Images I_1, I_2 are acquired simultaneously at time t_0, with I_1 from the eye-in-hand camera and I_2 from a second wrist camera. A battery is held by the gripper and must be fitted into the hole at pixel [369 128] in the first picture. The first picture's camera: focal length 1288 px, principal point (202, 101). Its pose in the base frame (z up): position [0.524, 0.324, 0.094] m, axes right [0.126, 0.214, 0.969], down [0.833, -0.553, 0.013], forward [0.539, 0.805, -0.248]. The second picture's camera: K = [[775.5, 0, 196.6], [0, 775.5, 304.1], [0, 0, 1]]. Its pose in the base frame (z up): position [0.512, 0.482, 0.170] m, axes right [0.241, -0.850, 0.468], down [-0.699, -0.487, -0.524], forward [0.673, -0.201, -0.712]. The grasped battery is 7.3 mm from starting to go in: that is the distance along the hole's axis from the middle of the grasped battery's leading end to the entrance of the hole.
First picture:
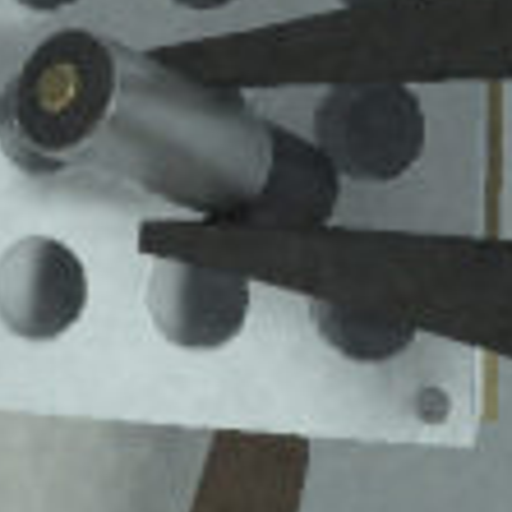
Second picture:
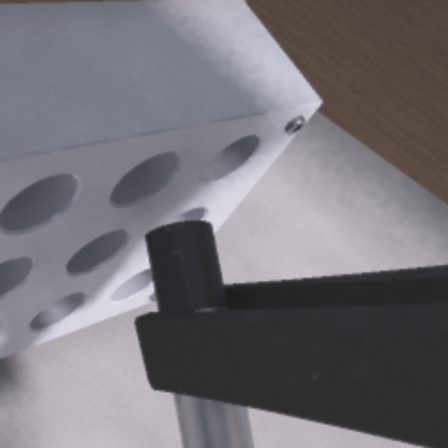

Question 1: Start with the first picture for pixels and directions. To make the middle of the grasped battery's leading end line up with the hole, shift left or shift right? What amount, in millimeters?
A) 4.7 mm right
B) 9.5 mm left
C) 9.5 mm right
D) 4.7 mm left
C
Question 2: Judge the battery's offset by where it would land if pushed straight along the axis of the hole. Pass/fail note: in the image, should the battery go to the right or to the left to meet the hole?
To the right
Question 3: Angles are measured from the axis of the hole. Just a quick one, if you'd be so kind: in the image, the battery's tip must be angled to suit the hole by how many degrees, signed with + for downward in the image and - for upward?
-14°
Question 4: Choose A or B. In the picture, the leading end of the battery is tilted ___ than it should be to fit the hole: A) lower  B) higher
A
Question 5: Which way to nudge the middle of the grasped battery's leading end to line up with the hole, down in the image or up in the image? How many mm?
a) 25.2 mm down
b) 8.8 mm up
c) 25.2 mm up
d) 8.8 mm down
b
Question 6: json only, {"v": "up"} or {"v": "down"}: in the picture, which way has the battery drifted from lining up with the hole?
{"v": "down"}
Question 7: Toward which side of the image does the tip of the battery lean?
Right
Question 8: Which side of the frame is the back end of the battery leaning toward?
Left
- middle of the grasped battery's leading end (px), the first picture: (293, 192)
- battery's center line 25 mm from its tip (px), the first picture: (192, 147)
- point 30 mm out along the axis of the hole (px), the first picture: (338, 122)
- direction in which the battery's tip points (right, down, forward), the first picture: [0.54, 0.27, 0.79]
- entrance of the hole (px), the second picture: (146, 180)
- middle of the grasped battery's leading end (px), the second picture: (178, 229)
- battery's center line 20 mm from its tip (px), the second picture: (195, 323)
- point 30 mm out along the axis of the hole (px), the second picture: (232, 306)
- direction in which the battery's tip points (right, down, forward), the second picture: [-0.18, -0.97, 0.13]
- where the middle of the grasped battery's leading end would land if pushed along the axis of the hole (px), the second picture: (159, 201)
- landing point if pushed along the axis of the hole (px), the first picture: (302, 190)
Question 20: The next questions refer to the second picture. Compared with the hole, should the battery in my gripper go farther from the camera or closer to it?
It should go closer to the camera.
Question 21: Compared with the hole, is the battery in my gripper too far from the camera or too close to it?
It's too far from the camera.
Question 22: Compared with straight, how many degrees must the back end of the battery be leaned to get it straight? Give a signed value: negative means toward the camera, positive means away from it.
-5°
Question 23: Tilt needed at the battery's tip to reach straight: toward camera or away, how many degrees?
Away, 5°
